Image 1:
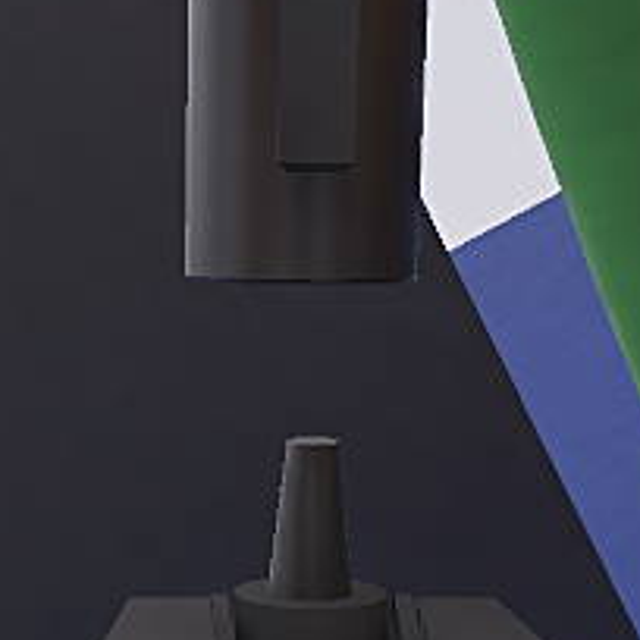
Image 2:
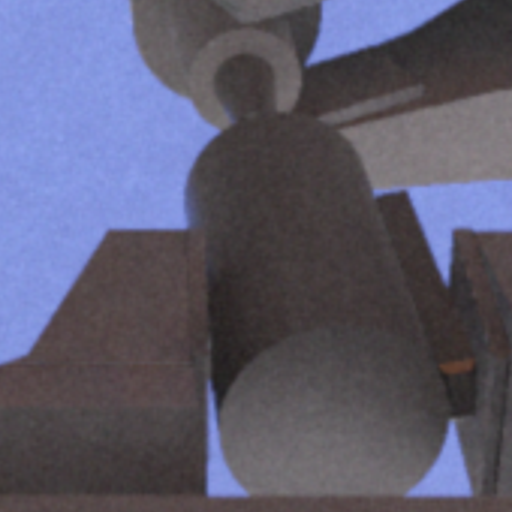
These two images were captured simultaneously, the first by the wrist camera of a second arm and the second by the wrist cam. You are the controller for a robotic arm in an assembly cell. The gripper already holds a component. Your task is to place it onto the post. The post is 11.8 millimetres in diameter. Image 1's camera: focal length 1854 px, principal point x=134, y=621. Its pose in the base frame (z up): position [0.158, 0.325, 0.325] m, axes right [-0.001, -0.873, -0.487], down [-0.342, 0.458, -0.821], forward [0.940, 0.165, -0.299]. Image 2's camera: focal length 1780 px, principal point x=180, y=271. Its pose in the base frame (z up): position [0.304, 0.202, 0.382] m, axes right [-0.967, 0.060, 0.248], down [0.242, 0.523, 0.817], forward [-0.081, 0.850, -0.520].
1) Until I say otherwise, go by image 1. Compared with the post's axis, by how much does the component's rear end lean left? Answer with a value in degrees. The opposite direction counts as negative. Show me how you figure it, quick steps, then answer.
Leading end at x=300, y=279
10 mm back along its center line: x=304, y=124
If it were straight, that would be at x=303, y=124
The difference has a component of 1.0 px right
At about 15.3 px/mm, that's 1.0 / 15.3 = 0.1 mm
Its rear end leans asin(0.1 / 10) = 1° that way, so its leading end points left
=> -1
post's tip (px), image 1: x=313, y=440
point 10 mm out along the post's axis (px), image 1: x=316, y=292
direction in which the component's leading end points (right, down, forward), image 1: [-0.01, 0.97, 0.22]
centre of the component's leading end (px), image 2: x=275, y=195
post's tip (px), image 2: x=257, y=129
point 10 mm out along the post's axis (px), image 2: x=270, y=179
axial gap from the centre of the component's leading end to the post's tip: 10.9 mm
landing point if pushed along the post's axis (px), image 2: x=260, y=140
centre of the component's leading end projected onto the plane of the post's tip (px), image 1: x=297, y=441
